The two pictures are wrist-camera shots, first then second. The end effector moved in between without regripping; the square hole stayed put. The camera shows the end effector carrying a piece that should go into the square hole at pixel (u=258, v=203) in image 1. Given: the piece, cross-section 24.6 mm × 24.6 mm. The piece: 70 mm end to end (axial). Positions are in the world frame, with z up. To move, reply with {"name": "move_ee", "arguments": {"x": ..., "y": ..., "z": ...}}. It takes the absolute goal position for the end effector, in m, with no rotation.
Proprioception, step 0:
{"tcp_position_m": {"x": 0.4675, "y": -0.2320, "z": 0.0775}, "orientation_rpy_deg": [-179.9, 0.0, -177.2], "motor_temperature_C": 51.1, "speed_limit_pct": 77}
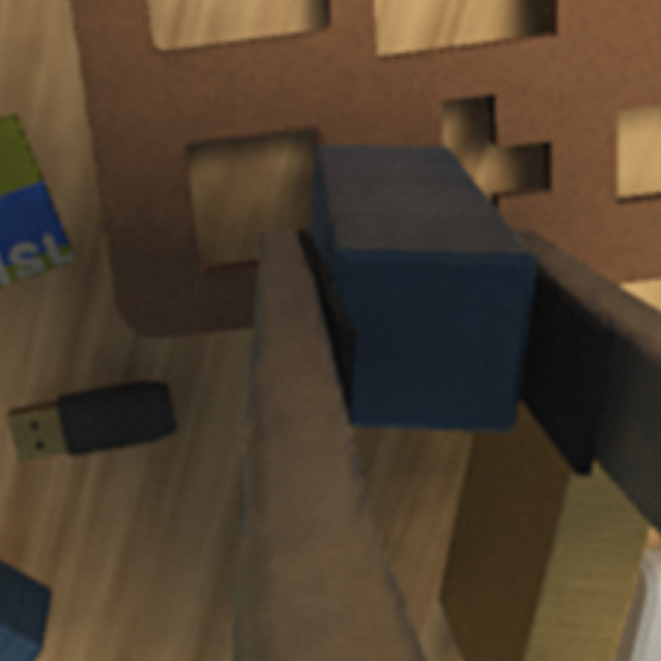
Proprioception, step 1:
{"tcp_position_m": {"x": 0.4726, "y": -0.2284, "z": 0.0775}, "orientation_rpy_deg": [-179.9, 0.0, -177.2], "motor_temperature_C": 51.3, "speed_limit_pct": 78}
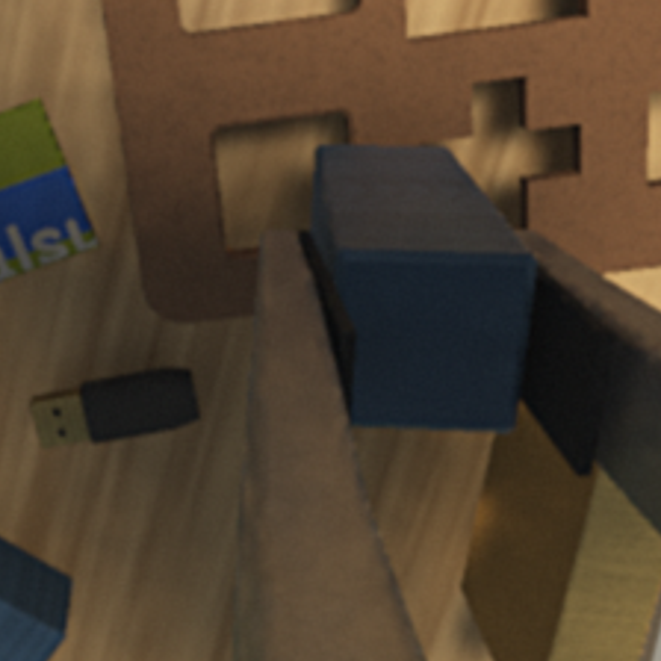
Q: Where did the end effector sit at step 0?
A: {"x": 0.4675, "y": -0.2320, "z": 0.0775}
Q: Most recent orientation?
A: [-179.9, 0.0, -177.2]
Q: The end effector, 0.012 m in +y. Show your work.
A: Now at {"x": 0.4726, "y": -0.2284, "z": 0.0775}
Move by {"x": 0.0000, "y": 0.0120, "z": 0.0000}
x: 0.4726 + 0.0000 = 0.4726
y: -0.2284 + 0.0120 = -0.2164
z: 0.0775 + 0.0000 = 0.0775
Answer: {"name": "move_ee", "arguments": {"x": 0.4726, "y": -0.2164, "z": 0.0775}}
